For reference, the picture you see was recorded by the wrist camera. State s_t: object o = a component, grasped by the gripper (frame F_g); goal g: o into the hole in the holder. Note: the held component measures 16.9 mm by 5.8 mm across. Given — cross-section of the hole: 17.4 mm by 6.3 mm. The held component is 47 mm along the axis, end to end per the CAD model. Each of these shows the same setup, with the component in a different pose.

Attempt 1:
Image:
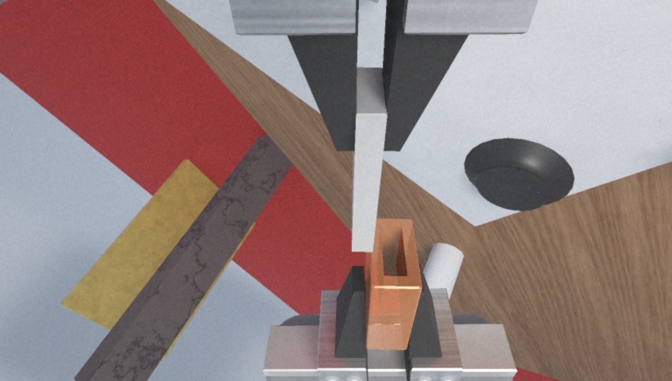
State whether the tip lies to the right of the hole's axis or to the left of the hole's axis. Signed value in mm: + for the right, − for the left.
-9.6
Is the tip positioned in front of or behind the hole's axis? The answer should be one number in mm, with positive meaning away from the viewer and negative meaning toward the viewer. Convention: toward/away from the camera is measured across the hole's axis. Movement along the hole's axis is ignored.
+5.3
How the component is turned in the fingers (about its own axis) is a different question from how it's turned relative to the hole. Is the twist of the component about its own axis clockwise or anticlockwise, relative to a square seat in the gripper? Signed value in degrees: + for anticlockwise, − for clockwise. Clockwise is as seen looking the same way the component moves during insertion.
0.0
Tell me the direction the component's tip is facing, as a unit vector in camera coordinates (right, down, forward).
[0.01, 0.67, 0.74]

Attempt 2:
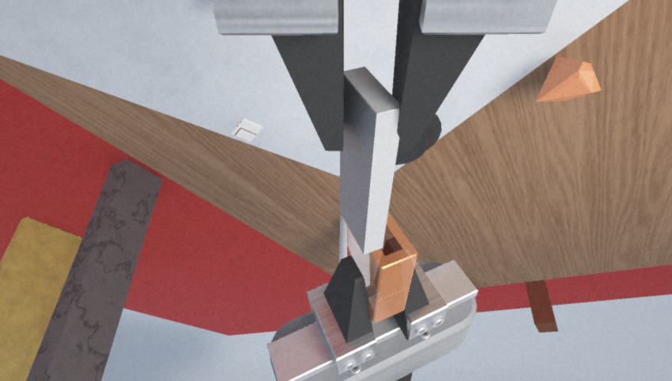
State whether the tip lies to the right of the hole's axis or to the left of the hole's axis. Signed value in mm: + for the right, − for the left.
-6.4
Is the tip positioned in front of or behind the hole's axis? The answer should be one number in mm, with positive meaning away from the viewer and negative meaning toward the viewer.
-8.0
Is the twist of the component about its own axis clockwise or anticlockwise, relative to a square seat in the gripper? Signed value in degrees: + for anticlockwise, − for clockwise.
+24.6
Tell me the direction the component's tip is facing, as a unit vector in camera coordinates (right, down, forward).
[0.00, 0.68, 0.73]

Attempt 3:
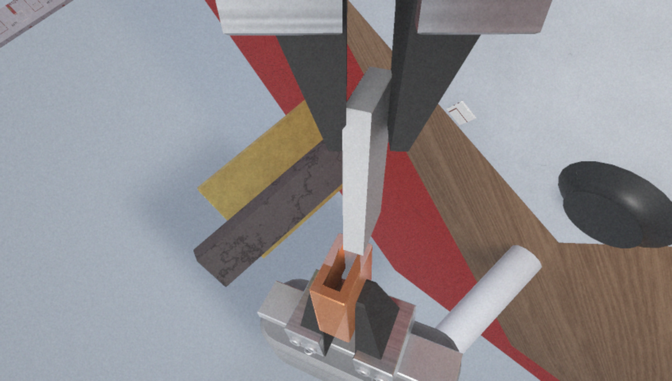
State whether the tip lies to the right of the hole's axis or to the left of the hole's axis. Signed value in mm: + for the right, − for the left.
+7.1
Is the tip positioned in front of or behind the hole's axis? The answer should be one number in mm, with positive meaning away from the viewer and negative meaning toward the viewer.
-1.0
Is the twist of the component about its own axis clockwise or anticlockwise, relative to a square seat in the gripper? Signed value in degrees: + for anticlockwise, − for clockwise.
-19.3
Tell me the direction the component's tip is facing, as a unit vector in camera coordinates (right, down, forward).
[0.02, 0.69, 0.72]
